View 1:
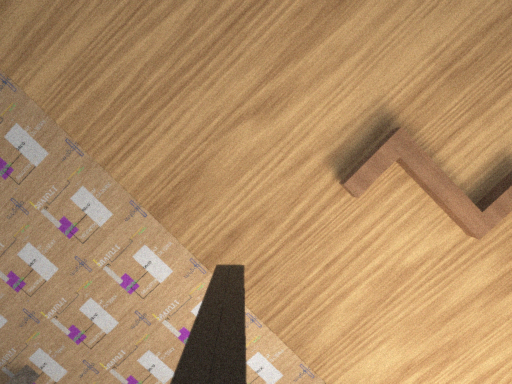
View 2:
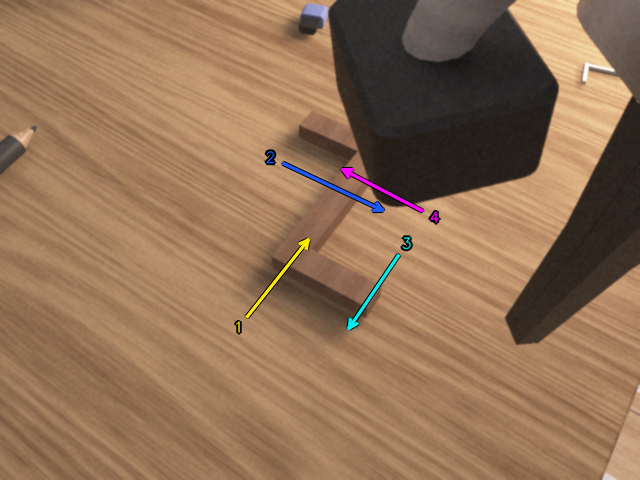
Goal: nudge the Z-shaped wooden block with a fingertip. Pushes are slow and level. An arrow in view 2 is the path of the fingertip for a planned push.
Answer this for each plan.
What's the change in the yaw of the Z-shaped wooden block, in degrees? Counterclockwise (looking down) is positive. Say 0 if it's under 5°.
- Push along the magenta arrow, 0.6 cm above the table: 18
